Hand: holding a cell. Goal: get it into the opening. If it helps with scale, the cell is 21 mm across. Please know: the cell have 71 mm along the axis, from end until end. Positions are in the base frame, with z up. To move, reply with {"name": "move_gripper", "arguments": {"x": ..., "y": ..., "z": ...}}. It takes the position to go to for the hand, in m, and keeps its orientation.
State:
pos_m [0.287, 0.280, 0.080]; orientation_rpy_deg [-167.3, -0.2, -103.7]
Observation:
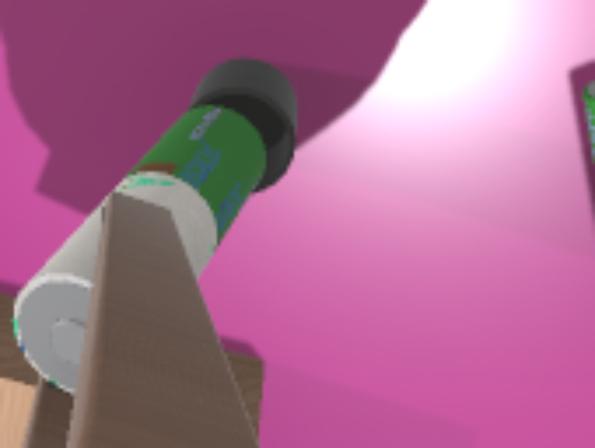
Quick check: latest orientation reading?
[-167.3, -0.2, -103.7]

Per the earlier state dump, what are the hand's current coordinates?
[0.287, 0.280, 0.080]

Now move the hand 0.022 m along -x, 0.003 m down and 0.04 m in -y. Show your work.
Now at [0.287, 0.280, 0.080]
Move by [-0.022, -0.040, -0.003]
x: 0.287 - 0.022 = 0.265
y: 0.280 - 0.040 = 0.240
z: 0.080 - 0.003 = 0.077
Answer: {"name": "move_gripper", "arguments": {"x": 0.265, "y": 0.240, "z": 0.077}}
